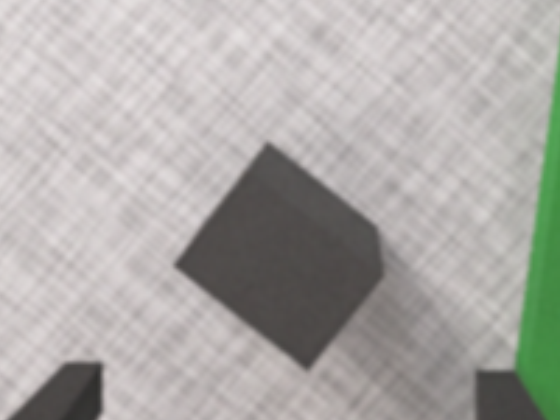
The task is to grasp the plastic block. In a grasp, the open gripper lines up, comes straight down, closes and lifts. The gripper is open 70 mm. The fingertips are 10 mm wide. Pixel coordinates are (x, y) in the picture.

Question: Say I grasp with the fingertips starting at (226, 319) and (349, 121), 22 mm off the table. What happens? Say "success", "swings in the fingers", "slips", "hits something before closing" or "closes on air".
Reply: success
